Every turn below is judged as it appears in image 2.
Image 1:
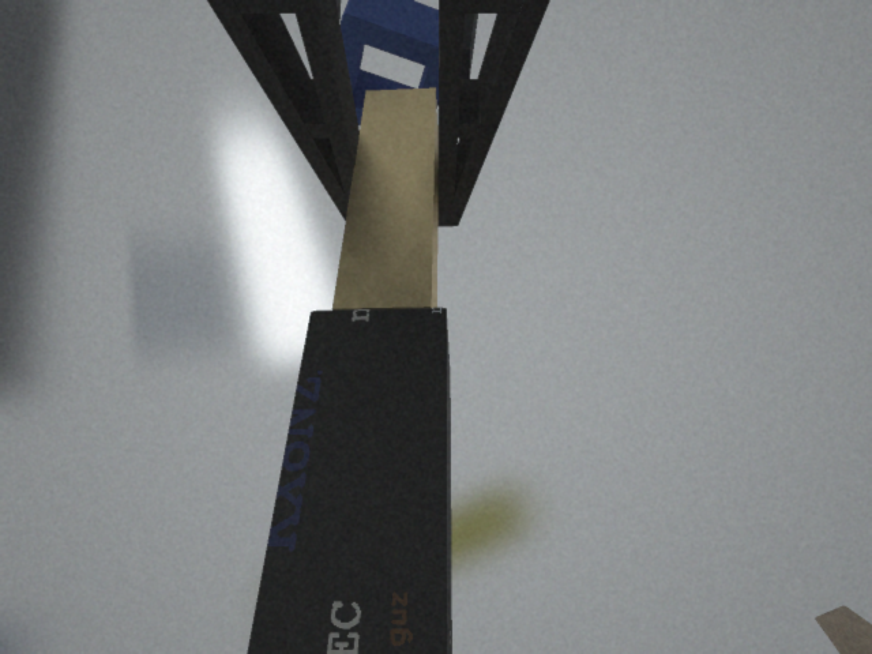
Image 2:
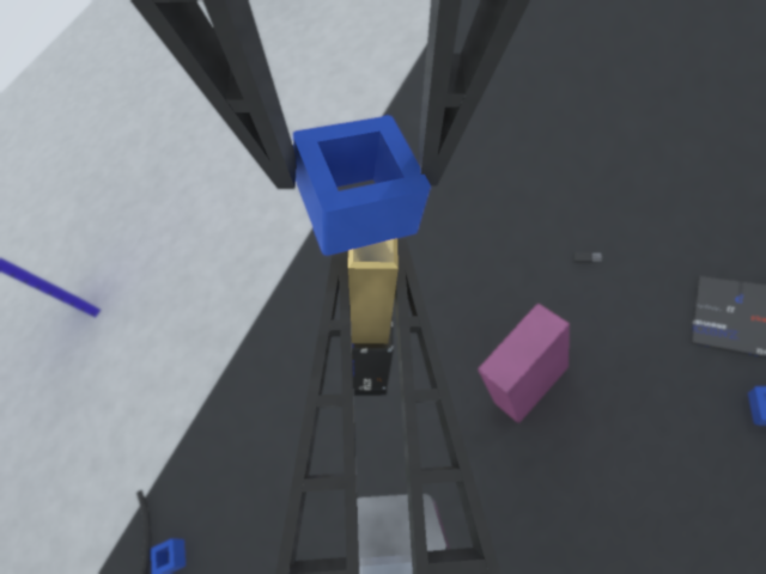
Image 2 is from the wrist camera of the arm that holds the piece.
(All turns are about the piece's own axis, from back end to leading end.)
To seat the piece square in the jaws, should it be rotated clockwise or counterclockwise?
Clockwise

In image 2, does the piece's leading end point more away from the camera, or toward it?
Away

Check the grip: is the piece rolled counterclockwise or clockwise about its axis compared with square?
Counterclockwise
